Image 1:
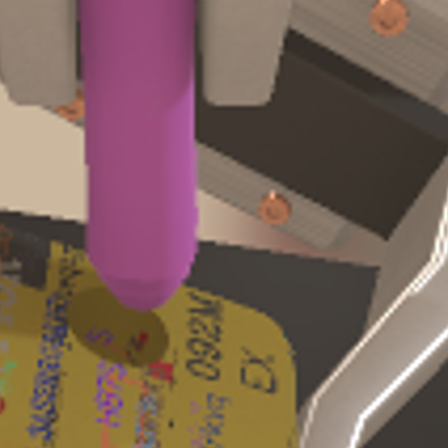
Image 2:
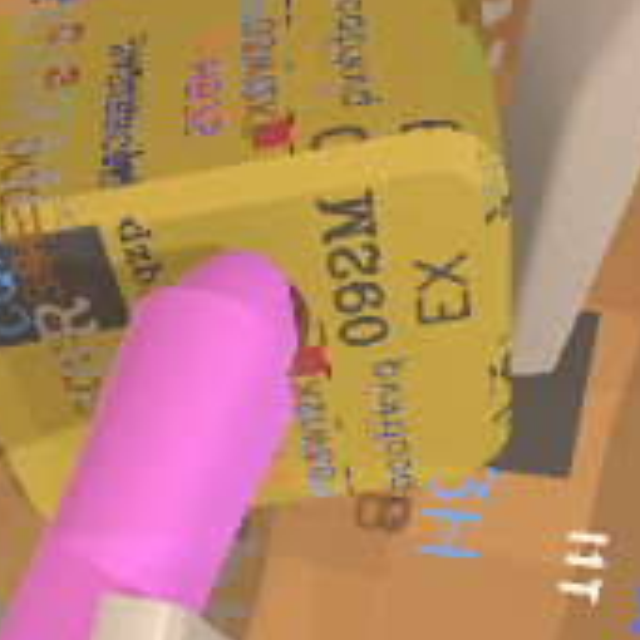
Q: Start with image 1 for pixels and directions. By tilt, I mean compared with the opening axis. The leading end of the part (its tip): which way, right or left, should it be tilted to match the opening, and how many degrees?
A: Left, 19°
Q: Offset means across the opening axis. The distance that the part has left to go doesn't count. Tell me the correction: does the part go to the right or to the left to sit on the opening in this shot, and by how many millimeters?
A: To the left, 0.7 millimeters
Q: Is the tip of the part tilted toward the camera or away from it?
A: away
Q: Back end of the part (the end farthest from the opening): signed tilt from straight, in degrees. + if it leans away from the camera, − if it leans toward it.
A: -9°
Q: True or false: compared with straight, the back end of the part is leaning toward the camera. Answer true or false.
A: true
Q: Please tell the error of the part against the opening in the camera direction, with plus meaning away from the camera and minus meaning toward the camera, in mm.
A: +5.0 mm
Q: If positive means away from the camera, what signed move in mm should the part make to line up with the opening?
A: -5.0 mm
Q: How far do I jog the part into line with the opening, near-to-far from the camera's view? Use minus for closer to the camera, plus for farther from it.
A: -5.0 mm
